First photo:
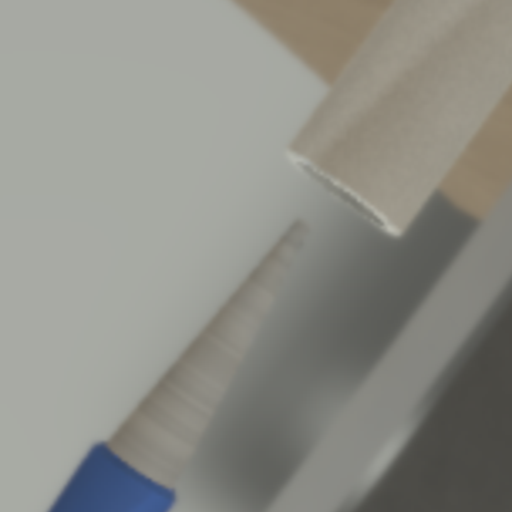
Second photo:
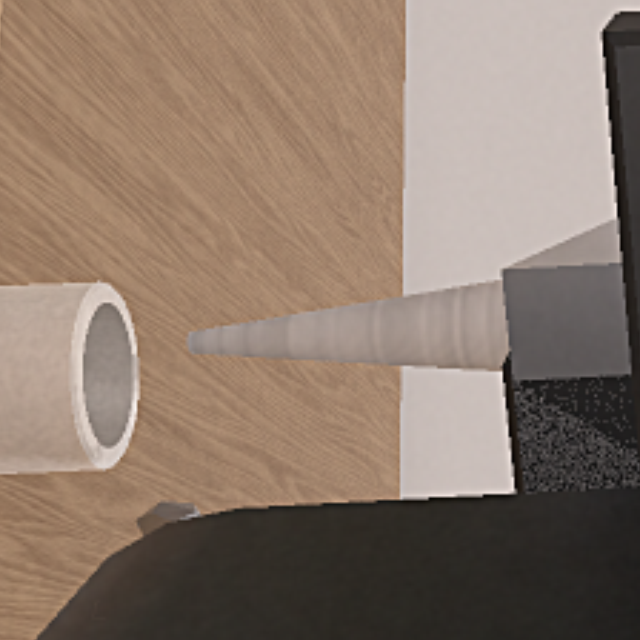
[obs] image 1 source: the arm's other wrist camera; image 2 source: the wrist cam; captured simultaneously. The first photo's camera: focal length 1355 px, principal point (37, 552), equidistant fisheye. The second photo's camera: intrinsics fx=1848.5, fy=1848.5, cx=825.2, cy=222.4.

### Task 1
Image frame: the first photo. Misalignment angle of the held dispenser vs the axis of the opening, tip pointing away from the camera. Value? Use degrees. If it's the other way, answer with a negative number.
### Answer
2
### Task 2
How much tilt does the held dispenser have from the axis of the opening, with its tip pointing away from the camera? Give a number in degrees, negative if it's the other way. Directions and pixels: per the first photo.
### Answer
2
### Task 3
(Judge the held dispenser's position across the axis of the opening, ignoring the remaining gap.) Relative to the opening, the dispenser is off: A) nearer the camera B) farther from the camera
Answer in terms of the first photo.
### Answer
B
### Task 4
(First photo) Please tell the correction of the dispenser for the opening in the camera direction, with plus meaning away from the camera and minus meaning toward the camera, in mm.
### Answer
-9.2 mm
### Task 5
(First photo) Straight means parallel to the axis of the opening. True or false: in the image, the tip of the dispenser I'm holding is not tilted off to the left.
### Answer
False
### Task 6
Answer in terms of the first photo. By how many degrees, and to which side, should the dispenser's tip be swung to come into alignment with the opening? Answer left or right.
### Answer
2 degrees, right
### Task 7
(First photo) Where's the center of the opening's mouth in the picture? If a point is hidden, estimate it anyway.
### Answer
(341, 194)
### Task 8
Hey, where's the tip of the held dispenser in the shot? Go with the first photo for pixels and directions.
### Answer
(304, 222)
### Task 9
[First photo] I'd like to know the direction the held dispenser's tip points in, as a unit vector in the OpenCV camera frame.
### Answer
[0.55, -0.81, -0.21]
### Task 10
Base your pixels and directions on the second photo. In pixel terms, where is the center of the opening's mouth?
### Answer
(108, 375)
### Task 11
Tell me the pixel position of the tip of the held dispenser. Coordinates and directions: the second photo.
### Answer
(191, 342)
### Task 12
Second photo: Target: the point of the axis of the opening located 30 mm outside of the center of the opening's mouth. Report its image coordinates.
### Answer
(427, 361)
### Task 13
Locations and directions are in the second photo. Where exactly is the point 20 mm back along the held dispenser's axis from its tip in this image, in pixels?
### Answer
(390, 331)
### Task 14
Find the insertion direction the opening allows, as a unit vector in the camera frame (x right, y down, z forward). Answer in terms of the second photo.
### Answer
[-1.00, 0.04, -0.04]
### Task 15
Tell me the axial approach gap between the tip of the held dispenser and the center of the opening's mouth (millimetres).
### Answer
5.1
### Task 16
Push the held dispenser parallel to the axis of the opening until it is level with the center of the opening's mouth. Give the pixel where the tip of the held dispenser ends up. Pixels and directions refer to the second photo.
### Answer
(139, 344)
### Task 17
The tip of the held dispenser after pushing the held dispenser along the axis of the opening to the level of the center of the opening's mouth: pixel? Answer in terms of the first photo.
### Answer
(327, 191)
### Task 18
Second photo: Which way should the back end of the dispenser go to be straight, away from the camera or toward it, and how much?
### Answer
Away from the camera, 3 degrees.
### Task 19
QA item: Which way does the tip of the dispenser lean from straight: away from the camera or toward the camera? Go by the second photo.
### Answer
The tip leans 3° away from the camera.
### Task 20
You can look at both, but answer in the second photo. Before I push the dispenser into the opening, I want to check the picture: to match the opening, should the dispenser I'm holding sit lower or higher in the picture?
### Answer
lower
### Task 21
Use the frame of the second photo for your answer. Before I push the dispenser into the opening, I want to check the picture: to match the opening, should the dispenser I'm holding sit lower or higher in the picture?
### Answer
lower
